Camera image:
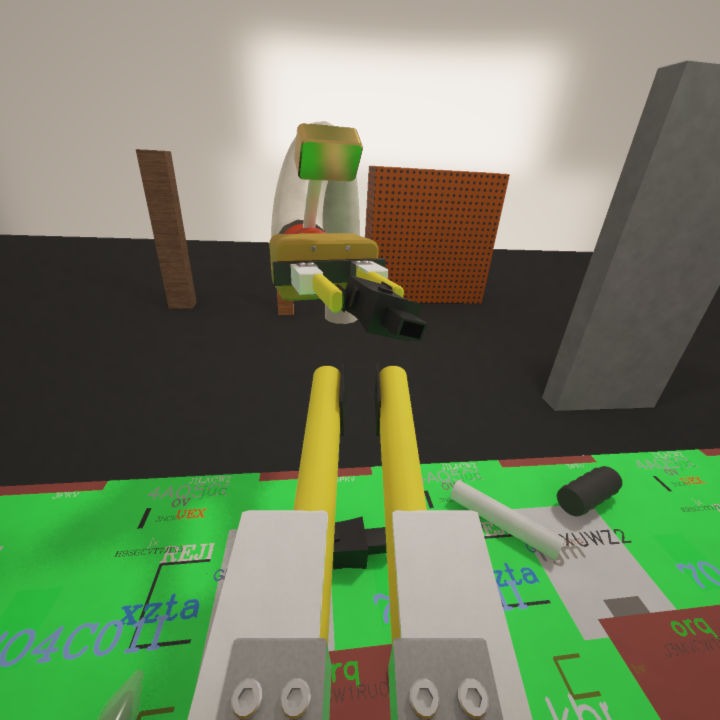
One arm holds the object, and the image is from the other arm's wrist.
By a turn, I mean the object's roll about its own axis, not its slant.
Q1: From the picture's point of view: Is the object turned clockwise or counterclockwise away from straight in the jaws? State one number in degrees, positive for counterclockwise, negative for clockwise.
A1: -17
